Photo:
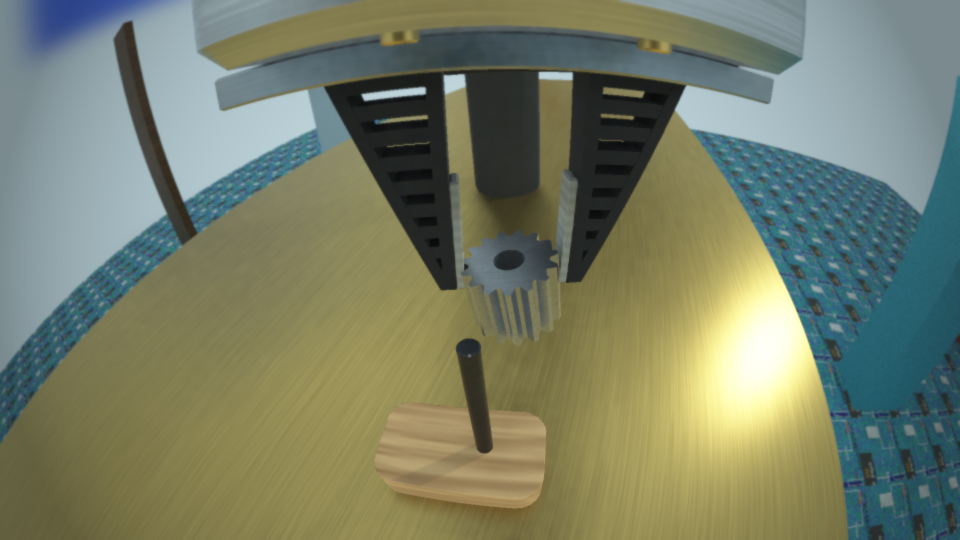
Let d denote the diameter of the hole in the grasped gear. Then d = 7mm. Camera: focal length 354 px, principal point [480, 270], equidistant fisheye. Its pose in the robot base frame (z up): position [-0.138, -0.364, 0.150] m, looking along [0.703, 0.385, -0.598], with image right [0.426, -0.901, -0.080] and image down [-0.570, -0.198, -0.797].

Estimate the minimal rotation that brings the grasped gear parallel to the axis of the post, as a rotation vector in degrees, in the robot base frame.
[4, 6, 0]
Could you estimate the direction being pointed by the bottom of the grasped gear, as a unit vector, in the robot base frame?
[0.11, -0.07, -0.99]
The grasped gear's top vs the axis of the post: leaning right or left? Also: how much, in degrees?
7° left
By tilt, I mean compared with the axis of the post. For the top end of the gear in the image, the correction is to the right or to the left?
right
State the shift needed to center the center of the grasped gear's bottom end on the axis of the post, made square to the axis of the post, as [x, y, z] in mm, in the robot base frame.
[-8.3, 10.9, 0.0]
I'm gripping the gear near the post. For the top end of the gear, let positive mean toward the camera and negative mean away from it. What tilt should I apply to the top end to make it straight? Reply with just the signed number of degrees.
-4
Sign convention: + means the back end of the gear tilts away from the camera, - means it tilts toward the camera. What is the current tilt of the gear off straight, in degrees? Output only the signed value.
-4
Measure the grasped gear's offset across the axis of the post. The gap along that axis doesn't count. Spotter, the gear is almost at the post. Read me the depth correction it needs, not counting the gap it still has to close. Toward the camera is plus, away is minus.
+2.4 mm
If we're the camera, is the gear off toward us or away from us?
away from us
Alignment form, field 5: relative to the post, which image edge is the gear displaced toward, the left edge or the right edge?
Right edge
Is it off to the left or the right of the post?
right
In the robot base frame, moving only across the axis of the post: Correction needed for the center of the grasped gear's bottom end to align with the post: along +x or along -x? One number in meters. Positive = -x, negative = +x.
0.0083
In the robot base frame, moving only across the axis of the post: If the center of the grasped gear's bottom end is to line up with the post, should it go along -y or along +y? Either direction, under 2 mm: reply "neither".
+y
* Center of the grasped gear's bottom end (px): [517, 310]
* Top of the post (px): [468, 346]
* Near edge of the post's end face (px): [468, 354]
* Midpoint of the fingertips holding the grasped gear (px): [510, 278]
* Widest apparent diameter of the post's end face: 21 px
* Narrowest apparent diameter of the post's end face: 16 px
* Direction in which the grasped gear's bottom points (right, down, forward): [0.19, 0.74, 0.64]
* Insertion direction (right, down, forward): [0.08, 0.80, 0.60]
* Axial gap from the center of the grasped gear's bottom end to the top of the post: 0.0091 m
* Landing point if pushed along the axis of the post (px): [518, 335]
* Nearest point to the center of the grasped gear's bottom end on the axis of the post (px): [464, 321]
